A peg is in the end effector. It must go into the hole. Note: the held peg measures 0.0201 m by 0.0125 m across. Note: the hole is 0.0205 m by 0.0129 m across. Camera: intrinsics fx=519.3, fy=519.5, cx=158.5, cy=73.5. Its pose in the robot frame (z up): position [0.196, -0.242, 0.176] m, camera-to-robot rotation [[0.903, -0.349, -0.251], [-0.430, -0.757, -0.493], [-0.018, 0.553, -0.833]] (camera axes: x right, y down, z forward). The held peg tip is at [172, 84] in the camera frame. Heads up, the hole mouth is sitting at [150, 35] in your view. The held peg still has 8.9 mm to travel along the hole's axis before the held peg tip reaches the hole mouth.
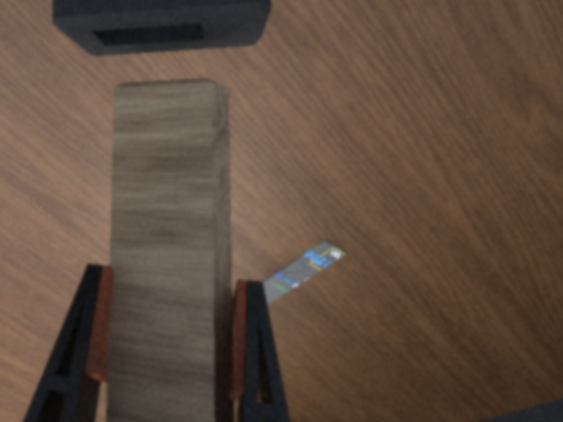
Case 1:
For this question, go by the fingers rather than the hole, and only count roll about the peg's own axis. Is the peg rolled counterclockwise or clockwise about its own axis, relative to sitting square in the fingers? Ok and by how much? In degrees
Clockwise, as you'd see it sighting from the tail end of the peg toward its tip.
counterclockwise, 16 degrees
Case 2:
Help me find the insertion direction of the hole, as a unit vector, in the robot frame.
[0.26, 0.68, -0.69]
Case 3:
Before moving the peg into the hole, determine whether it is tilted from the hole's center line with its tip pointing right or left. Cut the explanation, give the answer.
right
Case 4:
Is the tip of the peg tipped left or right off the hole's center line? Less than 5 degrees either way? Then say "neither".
neither
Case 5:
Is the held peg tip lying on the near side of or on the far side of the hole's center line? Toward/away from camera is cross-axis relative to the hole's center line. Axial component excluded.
far side
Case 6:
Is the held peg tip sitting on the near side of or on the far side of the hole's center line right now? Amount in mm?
far side, 5.2 mm
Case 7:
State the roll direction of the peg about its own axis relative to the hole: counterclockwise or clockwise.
counterclockwise
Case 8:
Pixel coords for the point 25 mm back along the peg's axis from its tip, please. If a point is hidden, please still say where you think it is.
[172, 211]
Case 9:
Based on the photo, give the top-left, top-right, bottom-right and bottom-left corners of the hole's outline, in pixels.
[90, 30], [201, 23], [203, 39], [105, 46]
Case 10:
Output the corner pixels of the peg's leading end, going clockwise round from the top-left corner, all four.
[121, 82], [207, 77], [222, 85], [142, 89]
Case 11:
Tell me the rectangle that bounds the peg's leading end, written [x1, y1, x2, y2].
[121, 77, 222, 89]
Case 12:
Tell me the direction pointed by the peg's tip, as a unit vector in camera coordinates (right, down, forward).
[0.01, -0.99, 0.17]
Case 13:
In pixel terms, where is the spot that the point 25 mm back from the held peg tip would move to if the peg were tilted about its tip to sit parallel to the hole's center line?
[178, 211]
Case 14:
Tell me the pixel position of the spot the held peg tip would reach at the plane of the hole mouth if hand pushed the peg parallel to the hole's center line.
[170, 40]
